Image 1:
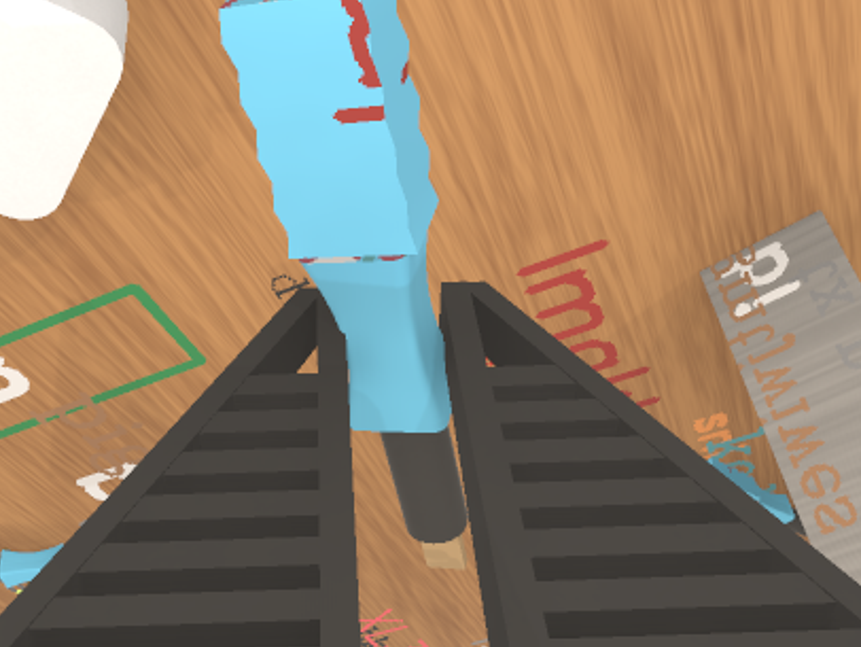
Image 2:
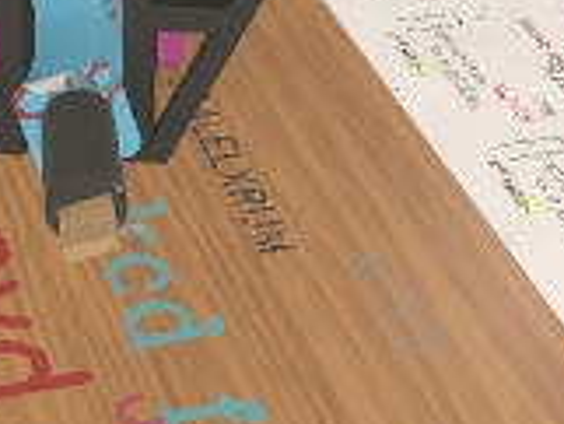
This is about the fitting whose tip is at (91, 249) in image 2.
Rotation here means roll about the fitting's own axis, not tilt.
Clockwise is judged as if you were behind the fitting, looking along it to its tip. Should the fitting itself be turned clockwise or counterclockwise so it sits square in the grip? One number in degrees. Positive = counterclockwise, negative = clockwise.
17.9
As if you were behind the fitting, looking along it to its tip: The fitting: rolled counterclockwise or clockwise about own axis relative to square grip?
Clockwise
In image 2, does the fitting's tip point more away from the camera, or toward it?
Toward
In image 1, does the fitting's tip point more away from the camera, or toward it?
Away
